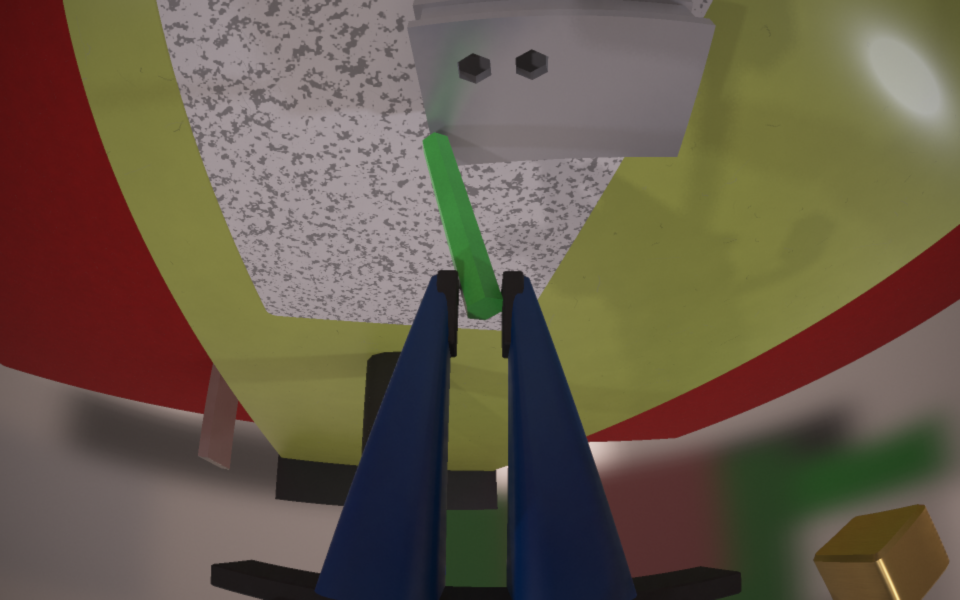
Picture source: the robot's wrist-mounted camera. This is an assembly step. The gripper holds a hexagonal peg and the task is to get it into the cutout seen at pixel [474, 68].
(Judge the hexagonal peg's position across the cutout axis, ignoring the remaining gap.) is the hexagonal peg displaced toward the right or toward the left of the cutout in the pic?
toward the left

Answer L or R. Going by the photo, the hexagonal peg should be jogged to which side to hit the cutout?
R

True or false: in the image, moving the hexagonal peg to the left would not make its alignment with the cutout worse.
False

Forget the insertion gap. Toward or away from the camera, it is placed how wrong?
Too far away from the camera

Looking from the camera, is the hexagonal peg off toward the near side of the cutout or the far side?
Far side

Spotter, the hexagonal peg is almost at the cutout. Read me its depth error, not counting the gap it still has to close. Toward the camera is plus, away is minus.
-33.3 mm

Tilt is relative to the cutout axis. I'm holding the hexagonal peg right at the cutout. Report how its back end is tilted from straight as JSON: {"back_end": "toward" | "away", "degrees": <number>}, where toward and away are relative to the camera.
{"back_end": "toward", "degrees": 6}

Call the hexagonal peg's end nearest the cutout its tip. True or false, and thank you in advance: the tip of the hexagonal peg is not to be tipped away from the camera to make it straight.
True

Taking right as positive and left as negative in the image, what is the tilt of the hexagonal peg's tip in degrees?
-12°

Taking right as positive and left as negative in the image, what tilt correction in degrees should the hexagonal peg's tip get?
12°

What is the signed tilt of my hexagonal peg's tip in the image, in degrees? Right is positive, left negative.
-12°

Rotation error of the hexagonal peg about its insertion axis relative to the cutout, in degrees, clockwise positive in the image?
+5

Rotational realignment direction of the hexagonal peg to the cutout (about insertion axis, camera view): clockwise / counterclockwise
counterclockwise

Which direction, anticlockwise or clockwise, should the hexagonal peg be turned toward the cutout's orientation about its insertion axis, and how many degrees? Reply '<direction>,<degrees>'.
anticlockwise,5
